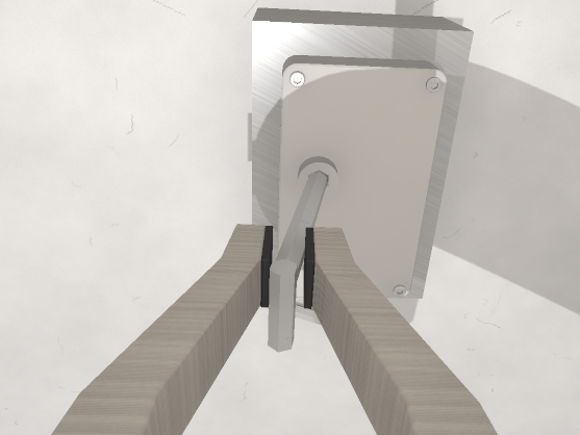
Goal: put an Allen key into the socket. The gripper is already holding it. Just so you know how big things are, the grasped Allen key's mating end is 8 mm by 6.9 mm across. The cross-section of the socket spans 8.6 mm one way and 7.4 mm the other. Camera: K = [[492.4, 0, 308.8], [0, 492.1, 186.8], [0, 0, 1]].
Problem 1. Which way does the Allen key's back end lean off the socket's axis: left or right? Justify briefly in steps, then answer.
Tip at [318, 180]
50 mm back along its center line: [293, 249]
If it were straight, that would be at [328, 252]
The difference has a component of 33.8 px left
At about 3.34 px/mm, that's 33.8 / 3.34 = 10.1 mm
Its back end leans asin(10.1 / 50) = 12° that way, so its tip points right
So: left

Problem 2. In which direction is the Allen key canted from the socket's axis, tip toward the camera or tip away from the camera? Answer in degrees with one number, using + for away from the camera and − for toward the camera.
2
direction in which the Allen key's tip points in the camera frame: [0.16, -0.43, 0.89]

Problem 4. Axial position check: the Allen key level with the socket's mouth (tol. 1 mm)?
yes
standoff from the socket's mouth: 0.8 mm
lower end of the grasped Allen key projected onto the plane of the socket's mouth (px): [318, 179]
